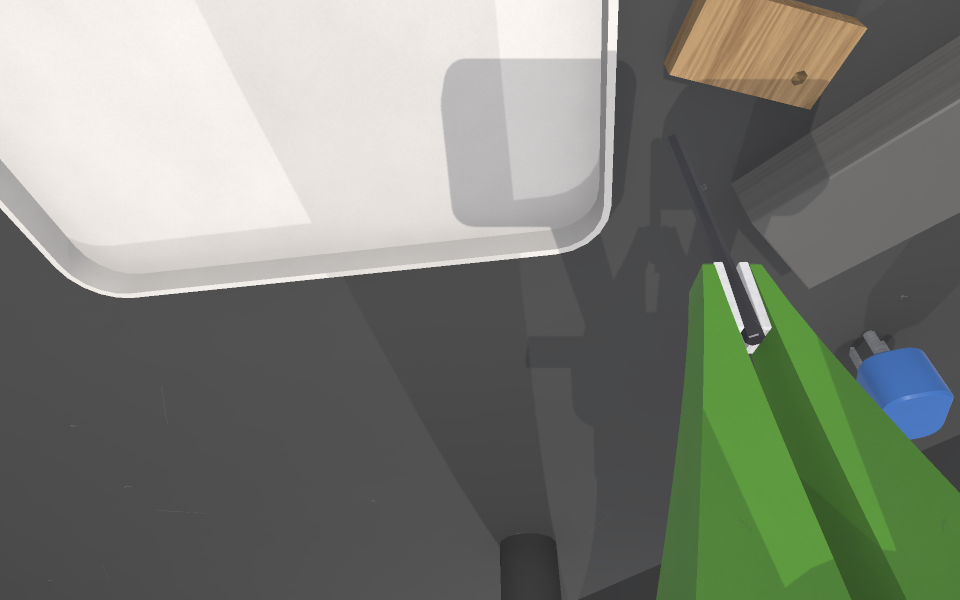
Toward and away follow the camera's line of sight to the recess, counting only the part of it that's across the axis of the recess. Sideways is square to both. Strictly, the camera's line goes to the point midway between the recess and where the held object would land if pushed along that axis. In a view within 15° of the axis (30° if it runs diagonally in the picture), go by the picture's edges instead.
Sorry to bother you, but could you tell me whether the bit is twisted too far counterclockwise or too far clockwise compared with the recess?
Counterclockwise

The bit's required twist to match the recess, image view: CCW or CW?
CW

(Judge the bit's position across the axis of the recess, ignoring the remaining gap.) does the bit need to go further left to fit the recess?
no

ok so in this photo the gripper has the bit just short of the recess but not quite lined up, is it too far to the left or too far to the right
too far to the left

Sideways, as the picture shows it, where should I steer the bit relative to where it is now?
Further right
